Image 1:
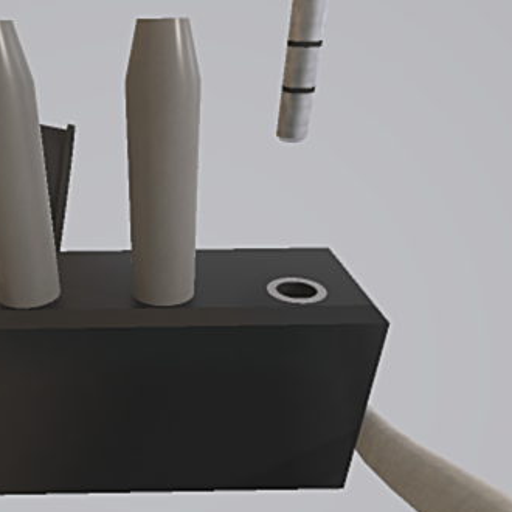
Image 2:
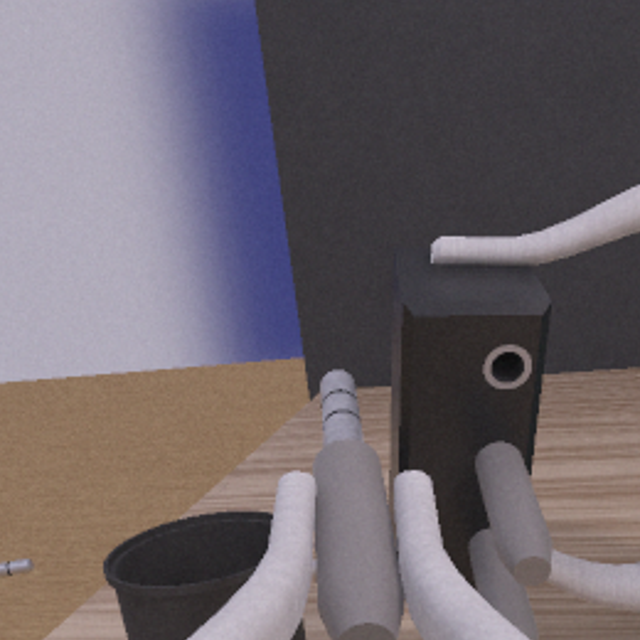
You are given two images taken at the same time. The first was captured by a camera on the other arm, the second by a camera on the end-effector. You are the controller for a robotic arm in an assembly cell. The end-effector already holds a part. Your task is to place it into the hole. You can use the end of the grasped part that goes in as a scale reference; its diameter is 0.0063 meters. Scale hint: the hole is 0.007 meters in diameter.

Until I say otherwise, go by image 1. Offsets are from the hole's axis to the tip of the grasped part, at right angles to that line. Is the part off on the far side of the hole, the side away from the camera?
Yes

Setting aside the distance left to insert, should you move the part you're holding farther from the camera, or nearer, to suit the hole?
Nearer

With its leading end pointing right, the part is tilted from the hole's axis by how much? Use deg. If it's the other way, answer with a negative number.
-1
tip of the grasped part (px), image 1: (291, 139)
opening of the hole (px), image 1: (296, 290)
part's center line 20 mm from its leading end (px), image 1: (307, 23)
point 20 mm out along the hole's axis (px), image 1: (315, 166)
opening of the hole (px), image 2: (507, 367)
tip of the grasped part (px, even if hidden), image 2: (337, 383)
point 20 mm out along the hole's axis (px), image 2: (525, 411)
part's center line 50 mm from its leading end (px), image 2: (355, 548)
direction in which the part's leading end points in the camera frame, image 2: [-0.08, -0.51, 0.86]
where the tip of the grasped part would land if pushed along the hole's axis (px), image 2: (338, 346)
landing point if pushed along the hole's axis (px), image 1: (280, 223)
